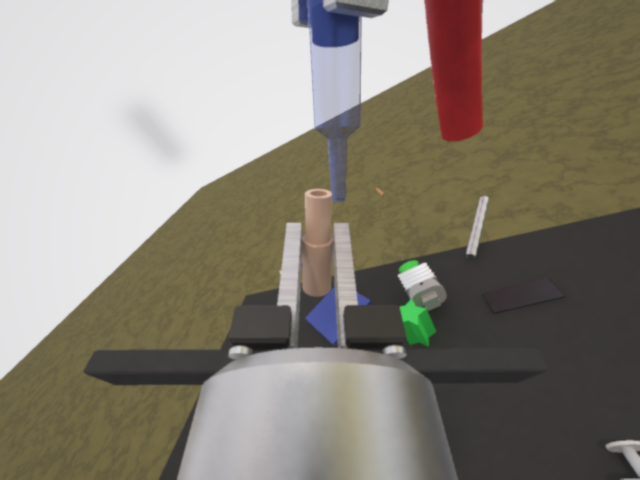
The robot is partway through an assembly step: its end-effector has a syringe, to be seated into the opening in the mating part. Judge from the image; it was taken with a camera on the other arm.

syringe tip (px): [338, 200]
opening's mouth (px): [318, 193]
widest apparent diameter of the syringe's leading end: 14 px
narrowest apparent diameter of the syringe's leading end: 4 px
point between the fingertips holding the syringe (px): [333, 21]
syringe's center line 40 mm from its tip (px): [335, 53]
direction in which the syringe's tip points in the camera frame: [0.05, 0.92, 0.40]
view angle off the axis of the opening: 71°
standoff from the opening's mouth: 2.8 mm
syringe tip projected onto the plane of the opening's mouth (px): [338, 208]
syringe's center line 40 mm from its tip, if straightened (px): [348, 49]
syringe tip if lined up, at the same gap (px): [318, 186]

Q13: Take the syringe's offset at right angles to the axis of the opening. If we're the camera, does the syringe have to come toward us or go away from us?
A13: away from us

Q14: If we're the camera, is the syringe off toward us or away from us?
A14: toward us

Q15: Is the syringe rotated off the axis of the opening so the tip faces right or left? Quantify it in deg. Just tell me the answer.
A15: right, 4°

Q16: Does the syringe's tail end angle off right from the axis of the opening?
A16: no

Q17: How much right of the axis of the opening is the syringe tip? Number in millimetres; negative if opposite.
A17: 7.2

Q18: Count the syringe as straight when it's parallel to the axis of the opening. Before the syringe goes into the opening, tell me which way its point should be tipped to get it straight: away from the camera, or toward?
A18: Away

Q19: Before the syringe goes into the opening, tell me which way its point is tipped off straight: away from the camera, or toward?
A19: Toward
